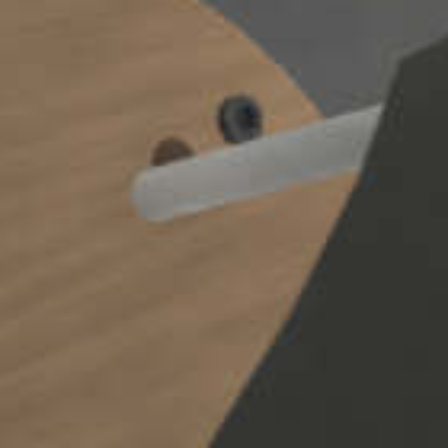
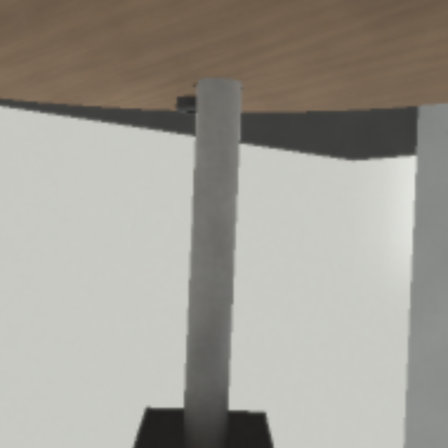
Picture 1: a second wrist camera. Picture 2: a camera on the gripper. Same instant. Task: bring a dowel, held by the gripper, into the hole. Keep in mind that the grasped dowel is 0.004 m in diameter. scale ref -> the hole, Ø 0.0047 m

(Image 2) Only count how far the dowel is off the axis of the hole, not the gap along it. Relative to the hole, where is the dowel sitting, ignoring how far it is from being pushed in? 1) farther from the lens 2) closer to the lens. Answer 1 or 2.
2
